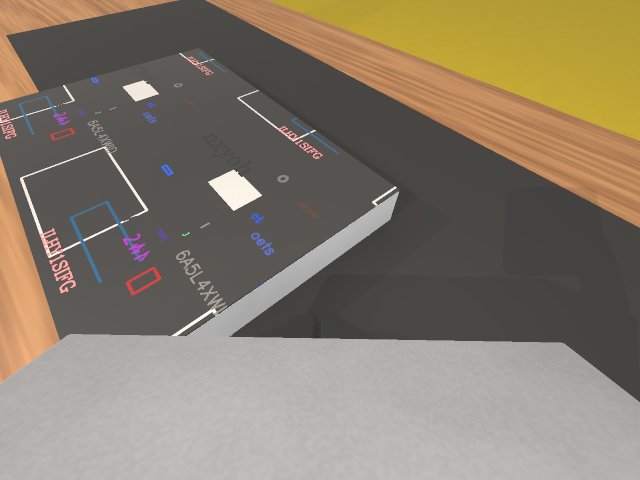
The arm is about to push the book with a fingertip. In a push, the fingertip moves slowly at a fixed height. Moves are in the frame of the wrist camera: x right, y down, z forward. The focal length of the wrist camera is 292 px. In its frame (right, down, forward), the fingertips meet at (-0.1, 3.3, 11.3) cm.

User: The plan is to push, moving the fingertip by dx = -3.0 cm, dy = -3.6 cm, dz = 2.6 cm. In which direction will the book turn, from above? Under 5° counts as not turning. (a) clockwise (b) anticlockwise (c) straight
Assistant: c

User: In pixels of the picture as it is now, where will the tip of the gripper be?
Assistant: (255, 233)
